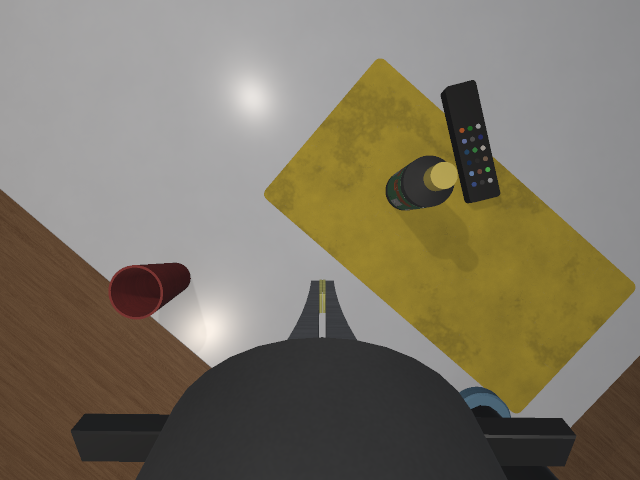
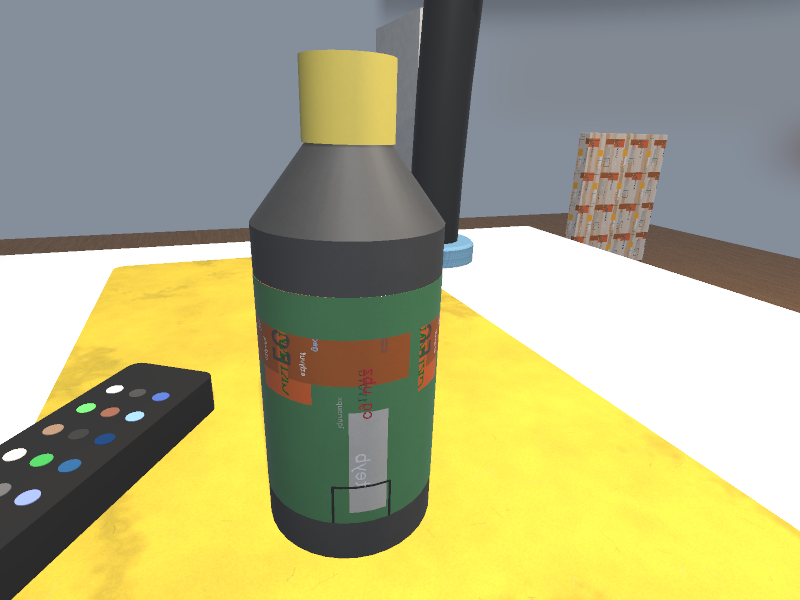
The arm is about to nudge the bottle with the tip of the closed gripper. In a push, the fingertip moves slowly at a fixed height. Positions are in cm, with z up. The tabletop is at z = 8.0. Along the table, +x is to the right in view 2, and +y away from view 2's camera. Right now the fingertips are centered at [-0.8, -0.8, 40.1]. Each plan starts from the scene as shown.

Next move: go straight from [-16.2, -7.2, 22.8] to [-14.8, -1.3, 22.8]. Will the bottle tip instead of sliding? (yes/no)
yes

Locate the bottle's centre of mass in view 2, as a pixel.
[350, 346]

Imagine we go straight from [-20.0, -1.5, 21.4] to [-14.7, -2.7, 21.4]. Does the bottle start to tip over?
Yes.
